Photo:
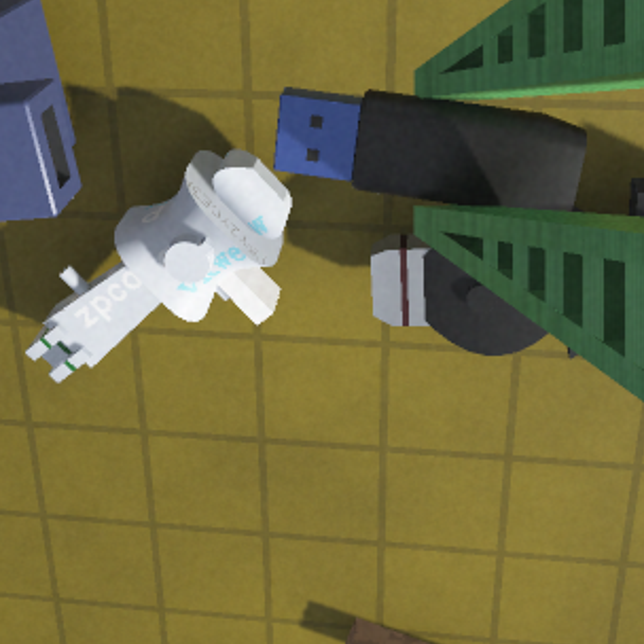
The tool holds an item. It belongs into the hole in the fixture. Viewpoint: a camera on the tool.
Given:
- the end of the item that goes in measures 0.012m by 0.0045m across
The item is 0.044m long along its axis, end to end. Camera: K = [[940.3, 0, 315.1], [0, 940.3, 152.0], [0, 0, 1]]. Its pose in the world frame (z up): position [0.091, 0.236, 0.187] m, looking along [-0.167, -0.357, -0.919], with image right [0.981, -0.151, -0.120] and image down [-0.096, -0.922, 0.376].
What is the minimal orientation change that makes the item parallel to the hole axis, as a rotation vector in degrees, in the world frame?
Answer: [0, 1, 14]
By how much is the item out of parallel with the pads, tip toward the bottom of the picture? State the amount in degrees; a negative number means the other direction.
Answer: -8
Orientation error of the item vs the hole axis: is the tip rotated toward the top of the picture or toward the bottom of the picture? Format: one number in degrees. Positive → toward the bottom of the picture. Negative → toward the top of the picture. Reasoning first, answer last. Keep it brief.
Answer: Tip at (278, 128)
30 mm back along its center line: (480, 156)
If it were straight, that would be at (482, 109)
The difference has a component of 46.8 px toward the bottom of the picture
At about 6.88 px/mm, that's 46.8 / 6.88 = 6.8 mm
Its rear end leans asin(6.8 / 30) = 13° that way, so its tip points toward the top of the picture
Answer: -13
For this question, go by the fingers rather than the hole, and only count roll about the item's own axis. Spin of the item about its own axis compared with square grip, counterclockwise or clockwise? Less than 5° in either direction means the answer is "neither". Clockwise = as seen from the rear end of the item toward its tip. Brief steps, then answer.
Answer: Across its tip, its midline runs from (275, 165) to (282, 90)
Square in the fingers, that would run from (273, 168) to (284, 88)
So it's rolled about 21° counterclockwise
Answer: Counterclockwise
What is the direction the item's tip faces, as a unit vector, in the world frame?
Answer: [-0.97, 0.25, -0.01]
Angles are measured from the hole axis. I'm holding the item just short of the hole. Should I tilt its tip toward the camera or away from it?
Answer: Away from the camera.
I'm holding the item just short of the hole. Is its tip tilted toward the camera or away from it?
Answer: Toward the camera.
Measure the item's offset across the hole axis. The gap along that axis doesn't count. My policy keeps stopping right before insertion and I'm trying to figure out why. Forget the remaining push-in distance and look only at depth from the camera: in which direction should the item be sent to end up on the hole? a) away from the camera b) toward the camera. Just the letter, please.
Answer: b
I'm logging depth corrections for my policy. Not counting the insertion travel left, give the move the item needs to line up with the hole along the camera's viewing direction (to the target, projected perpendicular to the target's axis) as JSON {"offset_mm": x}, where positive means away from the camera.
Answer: {"offset_mm": -2.0}
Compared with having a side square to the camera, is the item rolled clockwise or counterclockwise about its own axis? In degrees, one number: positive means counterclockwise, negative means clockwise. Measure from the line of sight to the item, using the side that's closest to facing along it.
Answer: 20
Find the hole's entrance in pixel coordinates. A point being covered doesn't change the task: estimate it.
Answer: (56, 146)
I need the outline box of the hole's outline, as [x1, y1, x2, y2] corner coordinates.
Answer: [40, 104, 71, 189]
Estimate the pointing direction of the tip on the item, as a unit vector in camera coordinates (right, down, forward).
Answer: [-0.99, -0.14, 0.08]
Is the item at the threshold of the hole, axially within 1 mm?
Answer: No
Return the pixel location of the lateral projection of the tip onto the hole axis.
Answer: (276, 126)
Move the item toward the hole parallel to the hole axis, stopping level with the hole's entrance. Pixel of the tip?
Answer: (62, 147)
